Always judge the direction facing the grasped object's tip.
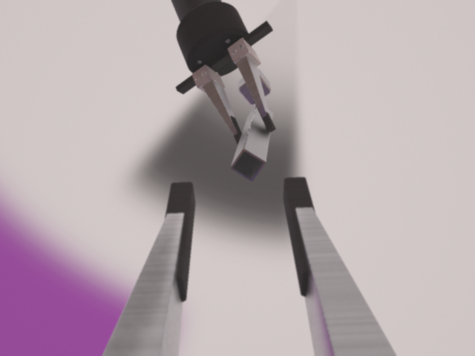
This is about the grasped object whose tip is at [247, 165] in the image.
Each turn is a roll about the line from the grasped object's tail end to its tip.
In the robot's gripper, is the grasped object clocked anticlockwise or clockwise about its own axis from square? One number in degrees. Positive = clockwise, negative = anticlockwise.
-24

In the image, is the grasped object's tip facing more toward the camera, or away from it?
Toward
